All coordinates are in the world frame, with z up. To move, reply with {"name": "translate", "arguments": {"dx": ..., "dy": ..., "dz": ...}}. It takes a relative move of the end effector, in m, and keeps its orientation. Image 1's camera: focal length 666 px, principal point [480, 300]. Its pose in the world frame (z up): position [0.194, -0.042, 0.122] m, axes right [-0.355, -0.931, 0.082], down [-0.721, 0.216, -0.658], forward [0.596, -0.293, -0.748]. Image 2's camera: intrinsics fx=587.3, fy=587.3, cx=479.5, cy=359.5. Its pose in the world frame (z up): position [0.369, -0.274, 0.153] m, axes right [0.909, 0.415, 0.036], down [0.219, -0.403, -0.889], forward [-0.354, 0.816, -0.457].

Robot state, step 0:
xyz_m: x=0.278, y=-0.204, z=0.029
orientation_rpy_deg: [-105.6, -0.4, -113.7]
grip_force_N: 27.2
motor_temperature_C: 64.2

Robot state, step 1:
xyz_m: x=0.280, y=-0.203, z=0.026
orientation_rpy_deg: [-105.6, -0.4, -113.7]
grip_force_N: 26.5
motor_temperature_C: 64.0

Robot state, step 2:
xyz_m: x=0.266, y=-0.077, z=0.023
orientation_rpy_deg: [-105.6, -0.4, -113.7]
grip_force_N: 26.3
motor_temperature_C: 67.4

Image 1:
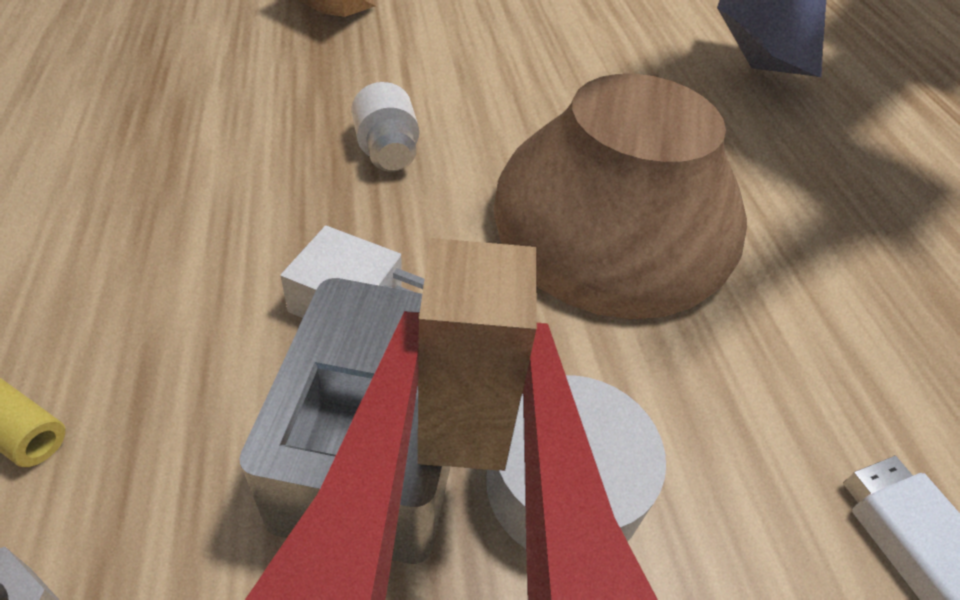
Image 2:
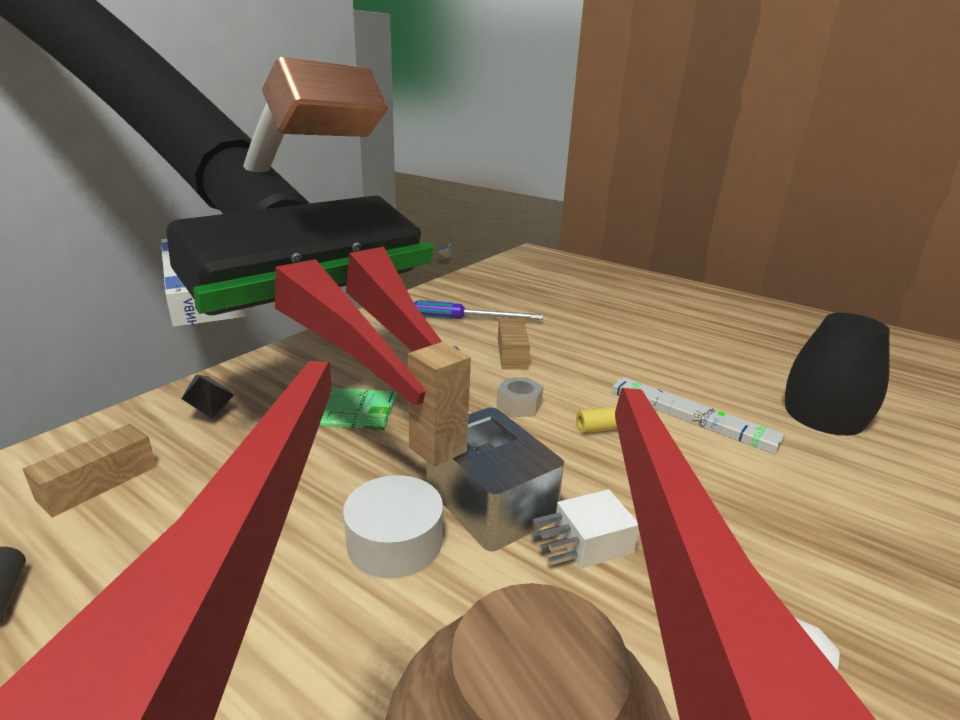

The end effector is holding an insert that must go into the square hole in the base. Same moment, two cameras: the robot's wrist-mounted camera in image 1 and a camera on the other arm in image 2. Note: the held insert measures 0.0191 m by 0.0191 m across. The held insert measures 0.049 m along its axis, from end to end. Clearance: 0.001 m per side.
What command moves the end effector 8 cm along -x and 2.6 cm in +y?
{"name": "translate", "arguments": {"dx": -0.080, "dy": 0.026, "dz": 0.000}}
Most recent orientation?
[-105.6, -0.4, -113.7]
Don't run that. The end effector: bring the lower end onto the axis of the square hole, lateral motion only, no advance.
{"name": "translate", "arguments": {"dx": 0.014, "dy": 0.024, "dz": 0.000}}
